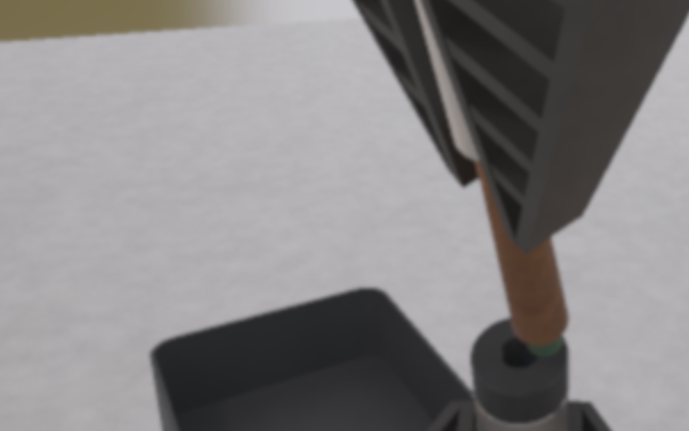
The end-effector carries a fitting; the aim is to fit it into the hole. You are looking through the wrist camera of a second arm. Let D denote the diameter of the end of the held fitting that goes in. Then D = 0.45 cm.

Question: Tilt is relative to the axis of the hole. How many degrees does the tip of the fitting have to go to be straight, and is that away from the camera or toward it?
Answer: 9°, toward the camera
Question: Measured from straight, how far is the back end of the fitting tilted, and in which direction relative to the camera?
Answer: 9°, toward the camera
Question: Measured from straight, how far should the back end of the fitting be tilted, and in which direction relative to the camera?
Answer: 9°, away from the camera
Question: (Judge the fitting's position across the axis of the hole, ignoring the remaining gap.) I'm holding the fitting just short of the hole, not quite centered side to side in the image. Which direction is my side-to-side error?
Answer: Rightward.
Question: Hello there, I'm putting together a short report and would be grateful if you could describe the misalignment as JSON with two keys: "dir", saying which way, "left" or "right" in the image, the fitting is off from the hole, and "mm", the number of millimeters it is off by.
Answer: {"dir": "right", "mm": 3.4}
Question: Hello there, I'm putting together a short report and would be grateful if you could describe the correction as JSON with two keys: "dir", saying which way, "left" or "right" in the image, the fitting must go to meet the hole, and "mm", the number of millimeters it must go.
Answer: {"dir": "left", "mm": 3.4}
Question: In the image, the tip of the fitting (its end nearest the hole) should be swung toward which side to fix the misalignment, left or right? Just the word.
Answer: left
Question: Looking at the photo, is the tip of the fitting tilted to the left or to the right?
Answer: To the right.
